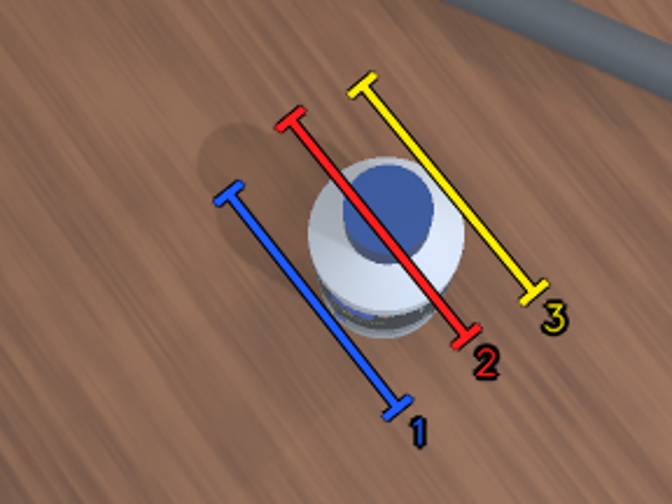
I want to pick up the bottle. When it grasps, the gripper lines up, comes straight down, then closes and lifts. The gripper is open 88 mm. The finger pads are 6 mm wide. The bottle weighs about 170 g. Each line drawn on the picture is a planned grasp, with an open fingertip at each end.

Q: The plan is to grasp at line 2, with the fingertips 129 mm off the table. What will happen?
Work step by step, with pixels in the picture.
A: Open fingertips: (290, 119) and (466, 336)
Way in: clear.
The fingers overlap it by 8 mm from their tips.
Width at the pads: 27 mm
Once gripped, the pads press on it about 10° from head-on.
Weight: about 170 g
Center of mass: (384, 251), 5 mm horizontally from the middle of where it's gripped
The pads can hold that.
Answer: It's held firmly, and lifts cleanly.
